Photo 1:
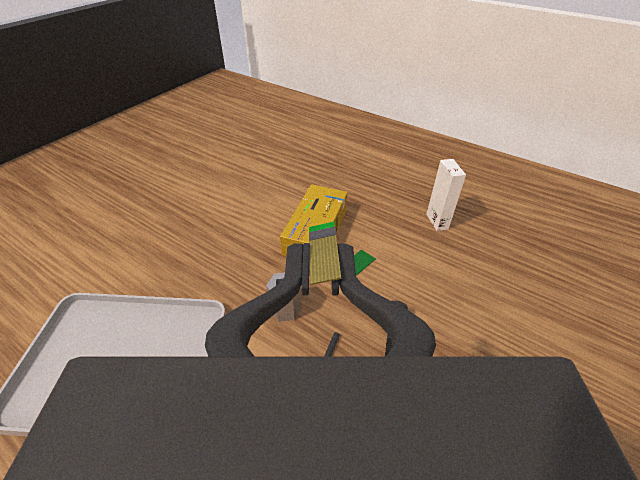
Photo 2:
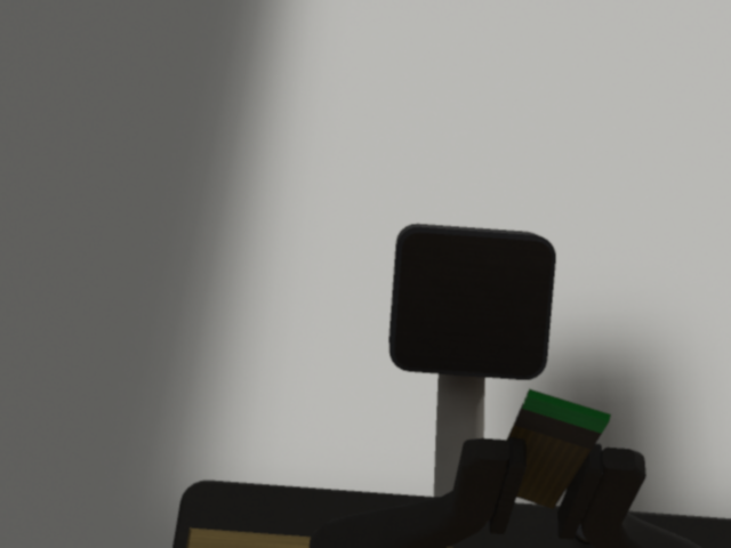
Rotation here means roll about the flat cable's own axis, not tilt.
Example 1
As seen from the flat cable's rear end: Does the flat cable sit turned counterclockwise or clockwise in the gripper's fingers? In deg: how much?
Counterclockwise, 14°
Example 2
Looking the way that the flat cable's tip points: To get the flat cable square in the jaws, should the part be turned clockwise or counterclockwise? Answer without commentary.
Clockwise
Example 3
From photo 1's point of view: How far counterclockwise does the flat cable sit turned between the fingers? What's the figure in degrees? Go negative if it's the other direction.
14
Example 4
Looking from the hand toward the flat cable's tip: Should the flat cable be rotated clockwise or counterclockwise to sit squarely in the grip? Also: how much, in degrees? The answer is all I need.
Clockwise, 14°
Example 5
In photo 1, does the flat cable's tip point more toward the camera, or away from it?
Away
